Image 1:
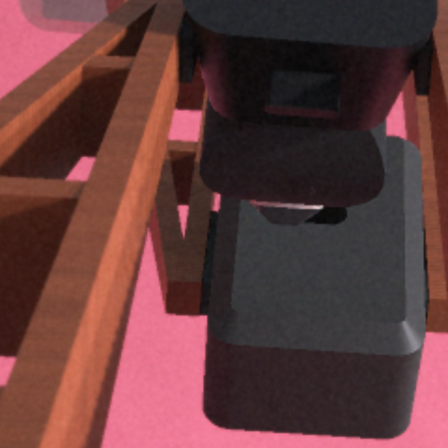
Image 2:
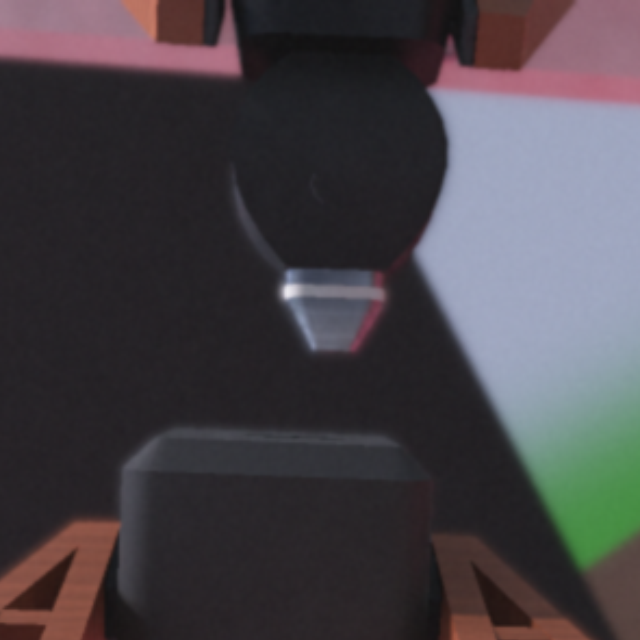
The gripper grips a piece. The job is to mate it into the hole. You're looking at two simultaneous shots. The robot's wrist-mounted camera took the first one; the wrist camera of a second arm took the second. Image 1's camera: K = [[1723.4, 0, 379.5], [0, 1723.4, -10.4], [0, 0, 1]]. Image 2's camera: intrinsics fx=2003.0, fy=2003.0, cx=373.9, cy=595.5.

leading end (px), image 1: (285, 219)
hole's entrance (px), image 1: (308, 210)
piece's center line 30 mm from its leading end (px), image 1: (306, 20)
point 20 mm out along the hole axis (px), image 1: (322, 71)
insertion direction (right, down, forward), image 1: [-0.10, 0.79, 0.61]
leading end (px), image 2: (332, 351)
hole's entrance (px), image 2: (299, 437)
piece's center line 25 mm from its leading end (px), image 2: (341, 51)
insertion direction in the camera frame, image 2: [-0.04, 0.99, 0.11]
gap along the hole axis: 6.9 mm
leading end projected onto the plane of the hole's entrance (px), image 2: (329, 435)
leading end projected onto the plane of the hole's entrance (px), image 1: (281, 265)
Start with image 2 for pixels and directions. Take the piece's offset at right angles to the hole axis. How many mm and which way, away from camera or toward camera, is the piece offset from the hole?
8.3 mm away from the camera.
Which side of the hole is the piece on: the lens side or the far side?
the far side
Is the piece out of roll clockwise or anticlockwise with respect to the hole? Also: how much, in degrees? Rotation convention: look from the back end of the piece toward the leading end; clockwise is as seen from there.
0°
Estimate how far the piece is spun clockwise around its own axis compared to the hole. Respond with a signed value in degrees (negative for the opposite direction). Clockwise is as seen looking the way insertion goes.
0
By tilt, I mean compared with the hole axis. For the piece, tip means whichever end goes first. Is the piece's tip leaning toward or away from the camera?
It's leaning toward the camera.
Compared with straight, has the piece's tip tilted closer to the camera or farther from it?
Closer to the camera.
